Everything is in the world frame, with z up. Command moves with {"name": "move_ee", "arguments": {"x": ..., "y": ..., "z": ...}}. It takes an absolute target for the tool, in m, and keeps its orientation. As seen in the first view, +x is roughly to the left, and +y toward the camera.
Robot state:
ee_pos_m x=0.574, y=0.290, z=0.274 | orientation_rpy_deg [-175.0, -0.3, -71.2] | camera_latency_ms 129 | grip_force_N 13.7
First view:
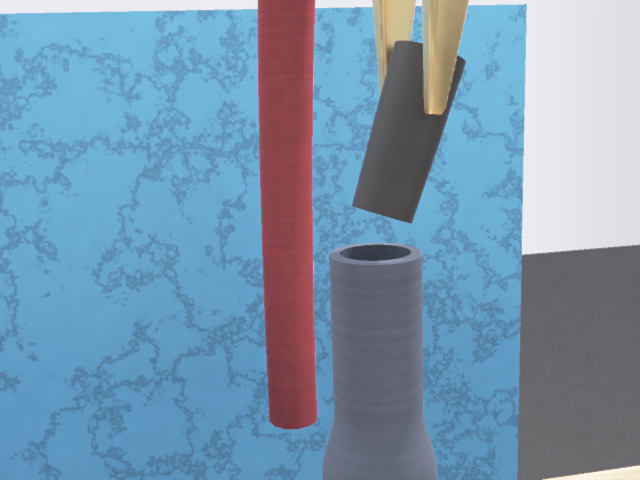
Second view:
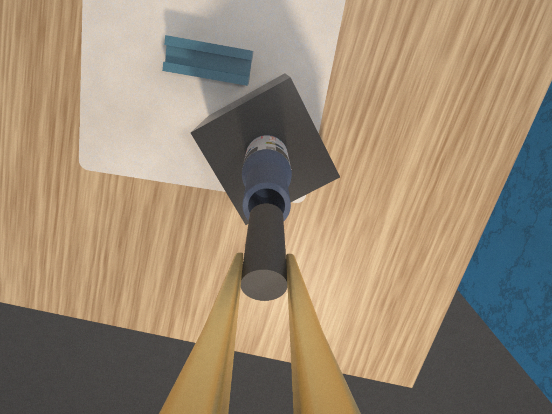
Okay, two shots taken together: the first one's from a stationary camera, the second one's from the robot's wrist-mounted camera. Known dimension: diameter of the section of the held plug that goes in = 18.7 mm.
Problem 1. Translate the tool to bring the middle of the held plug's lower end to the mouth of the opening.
{"name": "move_ee", "arguments": {"x": 0.576, "y": 0.291, "z": 0.264}}

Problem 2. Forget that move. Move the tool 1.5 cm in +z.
{"name": "move_ee", "arguments": {"x": 0.574, "y": 0.290, "z": 0.289}}
